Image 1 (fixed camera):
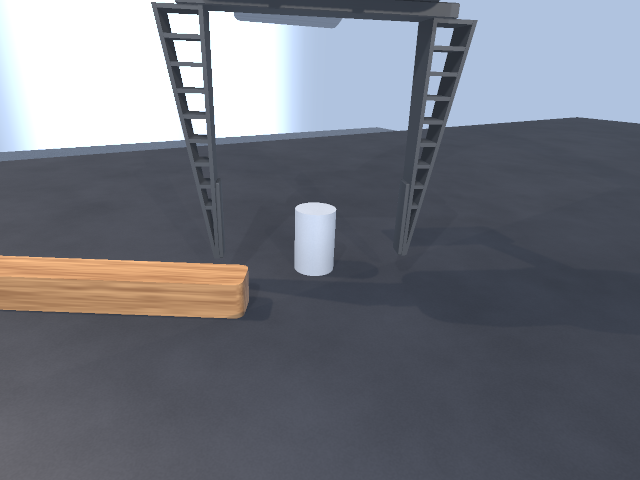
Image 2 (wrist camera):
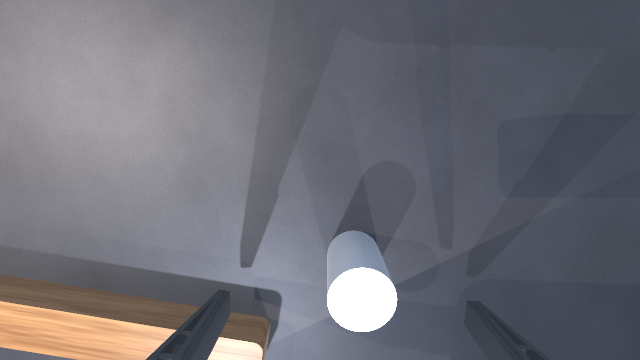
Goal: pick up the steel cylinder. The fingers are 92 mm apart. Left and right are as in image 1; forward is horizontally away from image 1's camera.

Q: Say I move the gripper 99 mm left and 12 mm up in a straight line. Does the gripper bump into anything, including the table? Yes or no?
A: Yes
